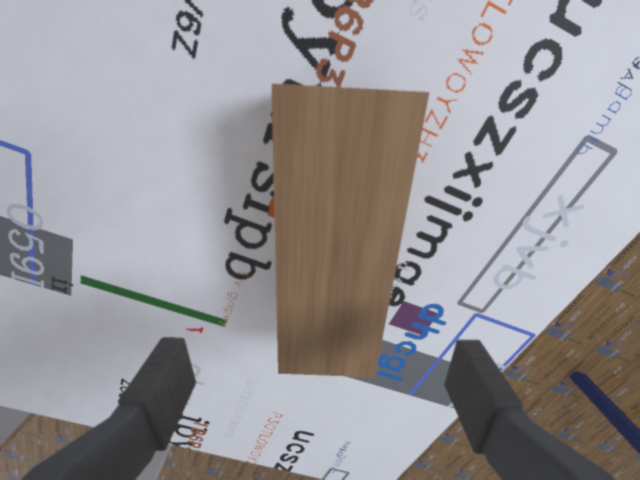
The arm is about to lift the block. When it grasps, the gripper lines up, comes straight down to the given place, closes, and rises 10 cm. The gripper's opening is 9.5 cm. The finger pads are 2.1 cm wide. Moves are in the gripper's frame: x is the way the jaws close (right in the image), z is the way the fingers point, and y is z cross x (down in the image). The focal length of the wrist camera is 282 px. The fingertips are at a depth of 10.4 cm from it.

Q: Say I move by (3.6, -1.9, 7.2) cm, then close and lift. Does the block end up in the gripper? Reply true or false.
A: false

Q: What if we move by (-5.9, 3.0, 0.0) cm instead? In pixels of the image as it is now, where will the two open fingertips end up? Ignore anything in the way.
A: (62, 412) and (291, 414)

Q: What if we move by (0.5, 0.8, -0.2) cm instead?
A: (207, 381) and (461, 383)

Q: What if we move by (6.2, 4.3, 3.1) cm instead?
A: (348, 371) and (526, 372)

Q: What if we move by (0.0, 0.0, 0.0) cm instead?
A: (191, 361) and (449, 363)

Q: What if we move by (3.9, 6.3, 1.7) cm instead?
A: (303, 421) and (486, 422)

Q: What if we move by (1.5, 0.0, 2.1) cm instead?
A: (246, 322) and (464, 323)

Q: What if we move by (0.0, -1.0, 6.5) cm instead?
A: (236, 254) and (405, 255)
